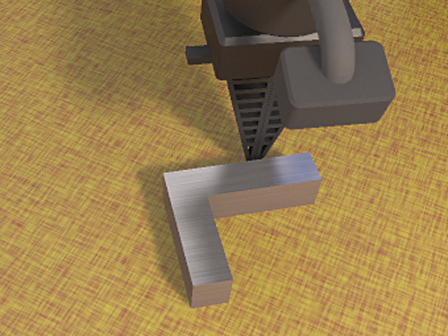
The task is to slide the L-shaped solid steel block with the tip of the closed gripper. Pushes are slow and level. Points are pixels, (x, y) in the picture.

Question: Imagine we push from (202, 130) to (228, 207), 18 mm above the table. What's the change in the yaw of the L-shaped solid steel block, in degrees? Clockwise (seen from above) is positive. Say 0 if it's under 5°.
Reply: 0
